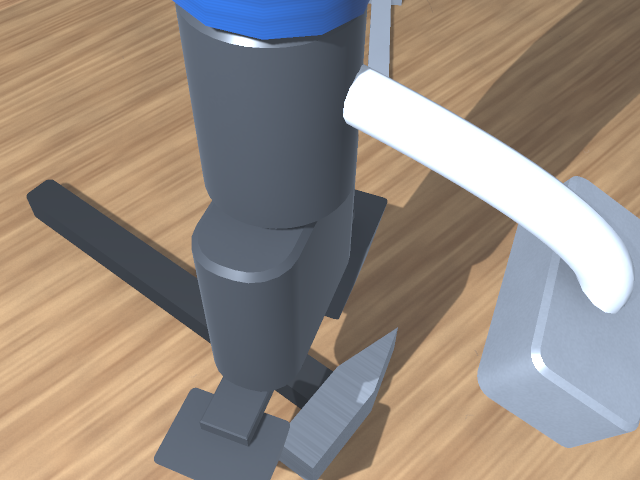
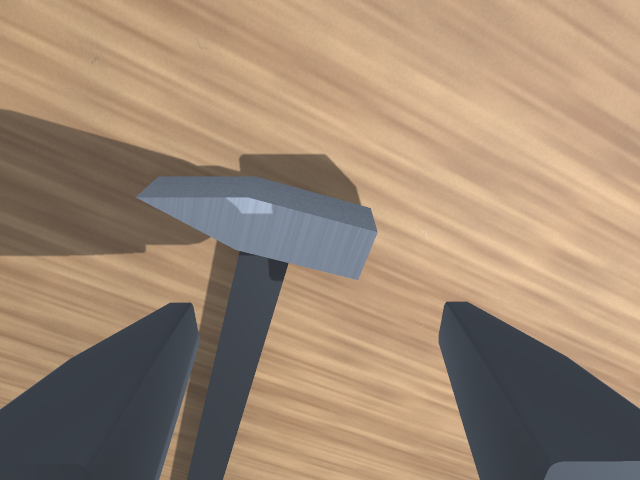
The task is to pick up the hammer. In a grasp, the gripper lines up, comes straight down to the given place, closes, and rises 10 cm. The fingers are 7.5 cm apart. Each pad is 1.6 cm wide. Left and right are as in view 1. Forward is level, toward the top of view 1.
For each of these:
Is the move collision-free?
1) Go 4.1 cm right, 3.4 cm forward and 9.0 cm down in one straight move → No.
